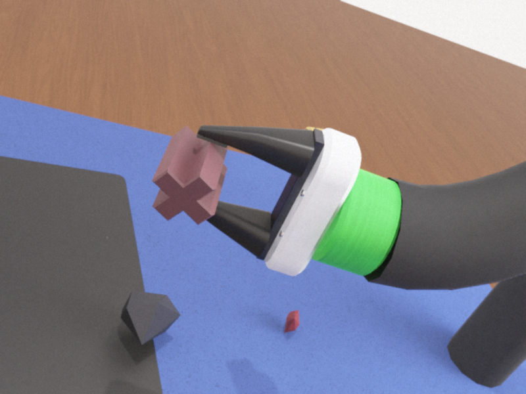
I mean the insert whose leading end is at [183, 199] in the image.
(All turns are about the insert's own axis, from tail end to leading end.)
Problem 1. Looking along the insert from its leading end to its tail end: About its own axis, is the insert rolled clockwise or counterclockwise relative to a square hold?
clockwise
